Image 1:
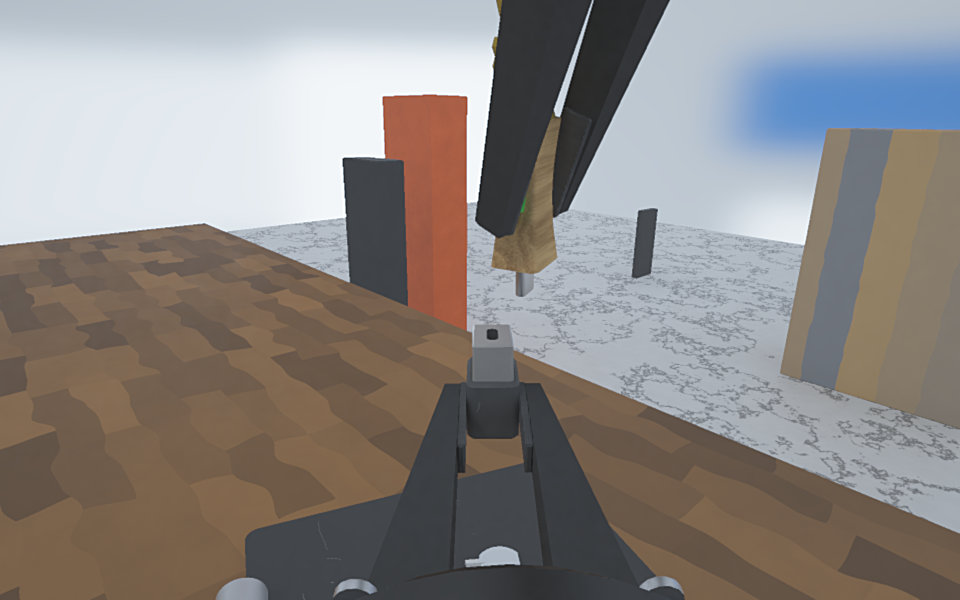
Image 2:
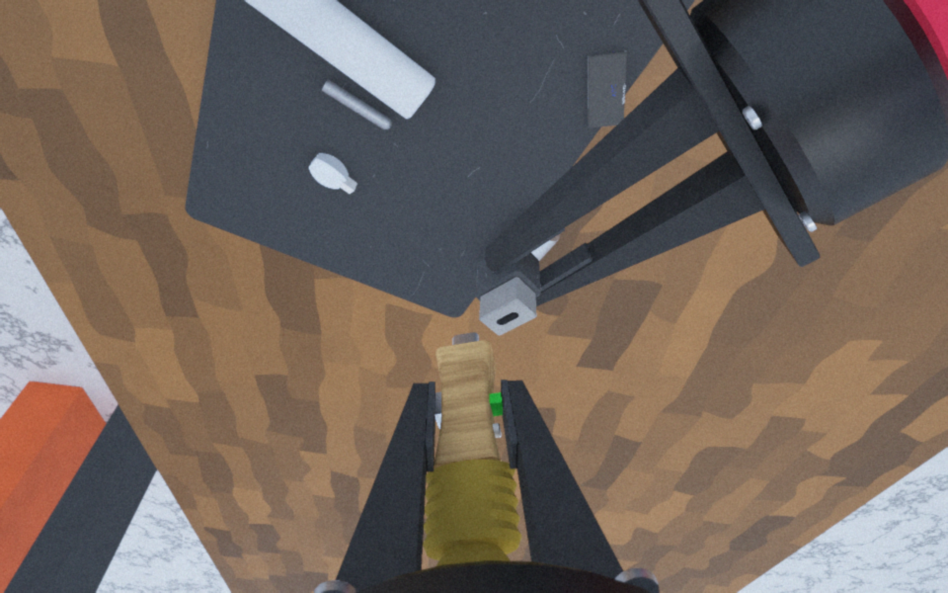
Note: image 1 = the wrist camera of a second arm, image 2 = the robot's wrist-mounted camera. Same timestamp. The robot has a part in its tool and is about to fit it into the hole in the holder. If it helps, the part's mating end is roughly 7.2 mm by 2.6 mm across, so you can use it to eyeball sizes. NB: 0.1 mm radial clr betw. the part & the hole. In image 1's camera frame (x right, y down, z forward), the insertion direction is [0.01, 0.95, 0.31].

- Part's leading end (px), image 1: [524, 291]
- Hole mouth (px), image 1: [492, 334]
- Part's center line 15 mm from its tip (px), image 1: [524, 233]
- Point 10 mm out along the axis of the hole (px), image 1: [492, 294]
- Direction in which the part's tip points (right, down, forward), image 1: [0.03, 0.92, 0.39]
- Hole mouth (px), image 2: [507, 318]
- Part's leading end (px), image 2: [465, 336]
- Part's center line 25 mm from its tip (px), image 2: [468, 412]
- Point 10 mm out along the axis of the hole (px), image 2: [507, 346]
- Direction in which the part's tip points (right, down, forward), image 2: [-0.03, -0.69, 0.73]
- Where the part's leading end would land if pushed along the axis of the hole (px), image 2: [467, 314]
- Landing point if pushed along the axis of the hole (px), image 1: [524, 322]
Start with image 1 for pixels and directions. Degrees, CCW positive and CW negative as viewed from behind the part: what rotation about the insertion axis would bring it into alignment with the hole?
29°
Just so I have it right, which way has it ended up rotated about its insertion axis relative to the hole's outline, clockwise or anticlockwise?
Clockwise
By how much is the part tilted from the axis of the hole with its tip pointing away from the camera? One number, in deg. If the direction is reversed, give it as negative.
5
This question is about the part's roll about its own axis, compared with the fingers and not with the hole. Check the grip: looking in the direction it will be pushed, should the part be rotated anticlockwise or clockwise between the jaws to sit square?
It should be rotated clockwise between the jaws.
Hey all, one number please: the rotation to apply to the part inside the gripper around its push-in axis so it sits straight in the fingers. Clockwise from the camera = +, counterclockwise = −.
11°
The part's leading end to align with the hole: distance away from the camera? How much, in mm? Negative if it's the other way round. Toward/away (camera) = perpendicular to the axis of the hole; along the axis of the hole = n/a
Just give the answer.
-9
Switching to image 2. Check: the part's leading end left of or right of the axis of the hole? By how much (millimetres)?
12 mm left
